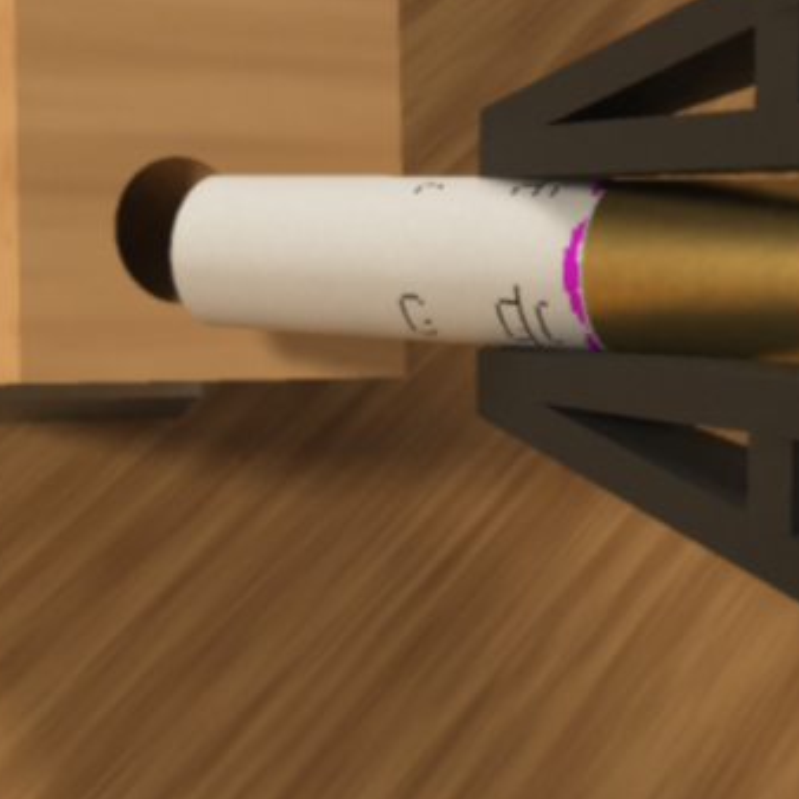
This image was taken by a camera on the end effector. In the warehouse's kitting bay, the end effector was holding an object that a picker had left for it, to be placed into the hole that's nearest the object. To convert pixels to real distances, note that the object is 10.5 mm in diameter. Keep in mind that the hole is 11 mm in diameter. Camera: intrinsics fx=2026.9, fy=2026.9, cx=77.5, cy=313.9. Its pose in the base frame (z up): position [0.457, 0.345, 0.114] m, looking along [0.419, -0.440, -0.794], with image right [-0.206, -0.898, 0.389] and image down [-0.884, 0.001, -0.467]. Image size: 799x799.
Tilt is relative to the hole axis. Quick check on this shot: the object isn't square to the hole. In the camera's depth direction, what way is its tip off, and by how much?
Toward the camera, 23°
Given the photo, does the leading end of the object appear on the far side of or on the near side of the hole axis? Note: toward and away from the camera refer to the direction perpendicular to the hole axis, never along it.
near side
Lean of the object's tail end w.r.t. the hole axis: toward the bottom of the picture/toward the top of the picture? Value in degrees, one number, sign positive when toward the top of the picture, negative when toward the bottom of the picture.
-8
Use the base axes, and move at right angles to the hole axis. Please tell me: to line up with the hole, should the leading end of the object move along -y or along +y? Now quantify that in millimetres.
2.1 mm -y
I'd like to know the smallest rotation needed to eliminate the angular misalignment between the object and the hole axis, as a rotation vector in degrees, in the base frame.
[-21, 5, -10]
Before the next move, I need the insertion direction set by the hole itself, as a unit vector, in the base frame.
[0.44, 0.00, -0.90]
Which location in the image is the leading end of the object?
[213, 250]
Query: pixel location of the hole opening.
[180, 230]
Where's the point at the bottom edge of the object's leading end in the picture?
[215, 322]
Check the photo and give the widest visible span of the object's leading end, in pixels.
144
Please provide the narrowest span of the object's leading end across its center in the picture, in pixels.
86
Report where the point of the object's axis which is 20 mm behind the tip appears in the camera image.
[468, 260]
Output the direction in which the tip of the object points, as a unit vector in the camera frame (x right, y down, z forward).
[-0.76, -0.05, 0.65]
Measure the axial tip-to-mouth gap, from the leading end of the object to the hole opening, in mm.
8.5
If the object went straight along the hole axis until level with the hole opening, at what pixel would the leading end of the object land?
[156, 258]
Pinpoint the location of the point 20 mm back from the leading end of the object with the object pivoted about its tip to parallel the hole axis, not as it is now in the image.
[378, 230]
